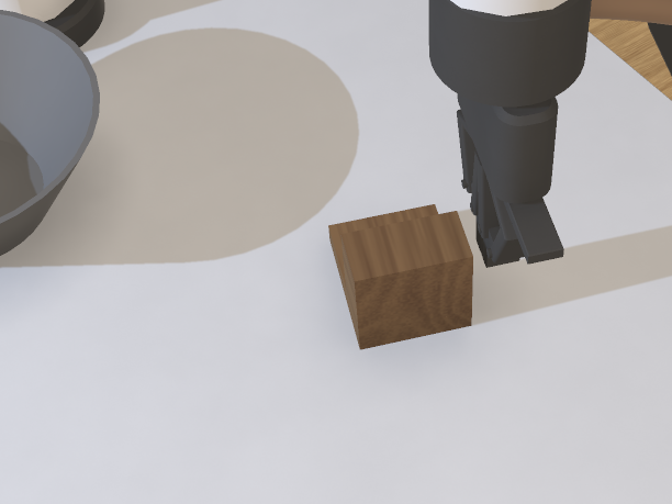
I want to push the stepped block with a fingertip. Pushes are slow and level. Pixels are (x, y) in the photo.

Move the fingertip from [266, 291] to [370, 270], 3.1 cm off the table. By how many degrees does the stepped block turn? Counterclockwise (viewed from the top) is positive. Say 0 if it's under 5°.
0
